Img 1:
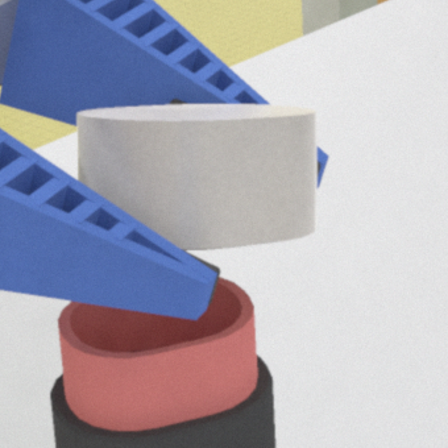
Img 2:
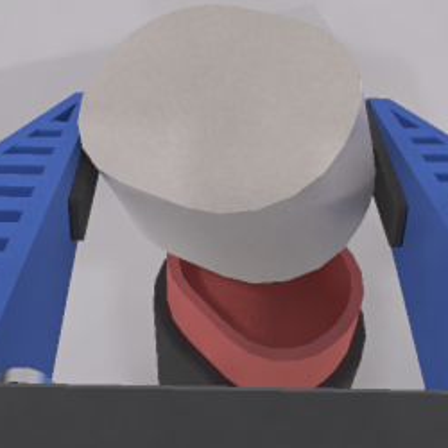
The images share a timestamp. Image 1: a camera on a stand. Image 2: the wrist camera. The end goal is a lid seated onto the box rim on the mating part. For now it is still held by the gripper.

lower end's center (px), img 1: (198, 231)
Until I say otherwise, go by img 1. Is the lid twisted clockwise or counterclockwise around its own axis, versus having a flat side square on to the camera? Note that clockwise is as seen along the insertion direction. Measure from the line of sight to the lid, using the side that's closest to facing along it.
counterclockwise
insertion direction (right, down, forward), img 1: [0.06, 0.94, 0.34]
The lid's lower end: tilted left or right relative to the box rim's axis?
left
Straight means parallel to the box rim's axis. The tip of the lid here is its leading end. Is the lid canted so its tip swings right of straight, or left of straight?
Left
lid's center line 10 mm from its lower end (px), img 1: (197, 168)
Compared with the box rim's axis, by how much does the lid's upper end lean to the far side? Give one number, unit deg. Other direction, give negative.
16
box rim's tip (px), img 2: (263, 265)
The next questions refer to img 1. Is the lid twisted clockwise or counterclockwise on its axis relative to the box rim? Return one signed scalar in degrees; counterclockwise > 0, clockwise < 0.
16
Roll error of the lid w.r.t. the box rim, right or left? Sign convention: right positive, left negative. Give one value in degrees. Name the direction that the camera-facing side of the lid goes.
16
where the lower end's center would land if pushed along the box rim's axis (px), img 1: (203, 310)
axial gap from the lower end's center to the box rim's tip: 0.0140 m
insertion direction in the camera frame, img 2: [-0.02, 0.70, 0.71]
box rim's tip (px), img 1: (155, 313)
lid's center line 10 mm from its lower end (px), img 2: (229, 135)
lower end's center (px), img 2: (245, 174)
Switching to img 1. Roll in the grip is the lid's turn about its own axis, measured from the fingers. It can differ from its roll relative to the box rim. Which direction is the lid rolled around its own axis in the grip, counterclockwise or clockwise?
clockwise
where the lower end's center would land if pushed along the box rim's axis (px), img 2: (241, 227)
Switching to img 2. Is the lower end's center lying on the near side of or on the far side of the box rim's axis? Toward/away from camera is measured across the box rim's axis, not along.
far side
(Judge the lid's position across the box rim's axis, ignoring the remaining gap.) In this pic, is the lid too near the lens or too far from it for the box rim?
Too far
